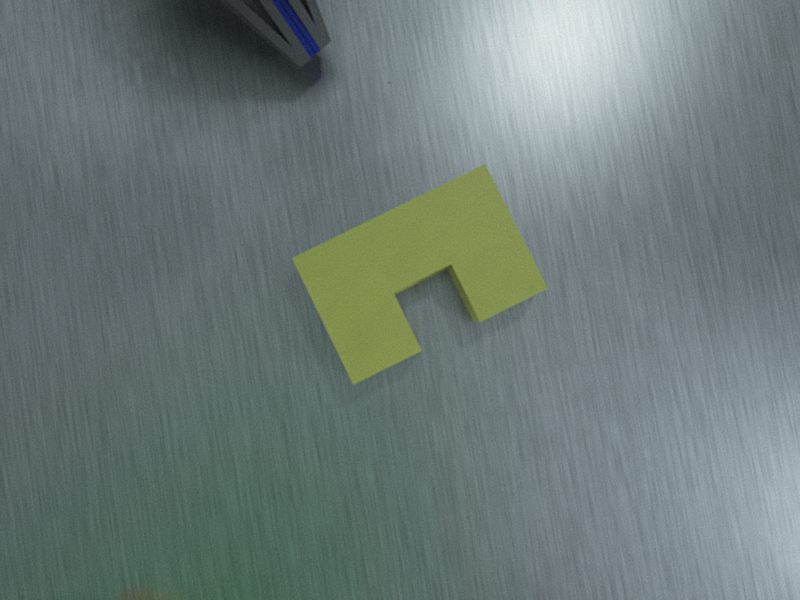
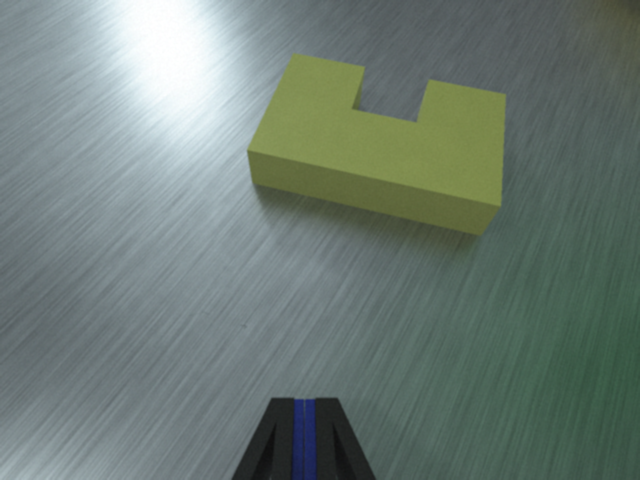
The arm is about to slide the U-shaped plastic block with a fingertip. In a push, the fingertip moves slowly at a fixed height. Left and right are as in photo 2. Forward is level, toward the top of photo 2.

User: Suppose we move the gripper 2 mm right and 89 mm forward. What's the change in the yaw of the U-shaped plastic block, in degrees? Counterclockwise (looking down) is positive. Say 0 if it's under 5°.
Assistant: -35

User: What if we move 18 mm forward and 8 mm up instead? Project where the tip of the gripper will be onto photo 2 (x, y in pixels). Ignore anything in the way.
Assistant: (306, 318)
